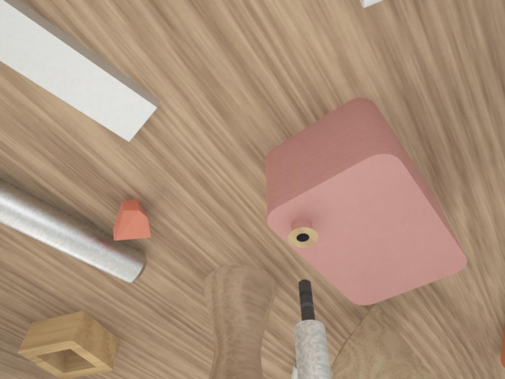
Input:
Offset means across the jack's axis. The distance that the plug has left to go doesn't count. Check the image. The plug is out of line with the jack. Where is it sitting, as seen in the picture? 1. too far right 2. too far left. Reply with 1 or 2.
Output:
2
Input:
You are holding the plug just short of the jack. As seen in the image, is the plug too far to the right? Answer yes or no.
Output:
No
